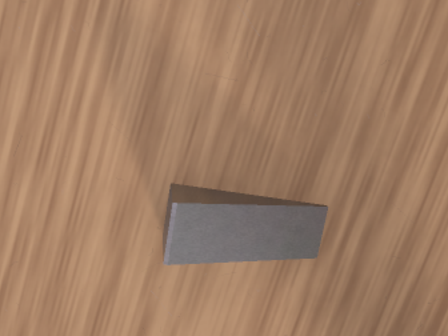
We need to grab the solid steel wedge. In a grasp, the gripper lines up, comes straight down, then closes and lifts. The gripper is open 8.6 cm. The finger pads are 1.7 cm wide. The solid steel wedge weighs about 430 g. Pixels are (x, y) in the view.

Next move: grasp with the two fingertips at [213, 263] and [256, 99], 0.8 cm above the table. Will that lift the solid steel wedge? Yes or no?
Yes
